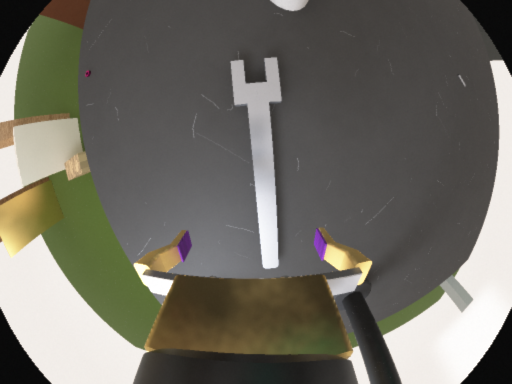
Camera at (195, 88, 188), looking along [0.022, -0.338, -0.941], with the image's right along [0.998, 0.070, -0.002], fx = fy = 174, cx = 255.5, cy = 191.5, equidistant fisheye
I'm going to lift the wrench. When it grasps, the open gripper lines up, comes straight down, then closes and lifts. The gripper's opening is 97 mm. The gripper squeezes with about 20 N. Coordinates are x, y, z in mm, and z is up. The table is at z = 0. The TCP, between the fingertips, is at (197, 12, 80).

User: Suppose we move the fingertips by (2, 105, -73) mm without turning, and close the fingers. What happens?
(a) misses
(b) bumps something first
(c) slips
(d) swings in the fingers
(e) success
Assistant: d
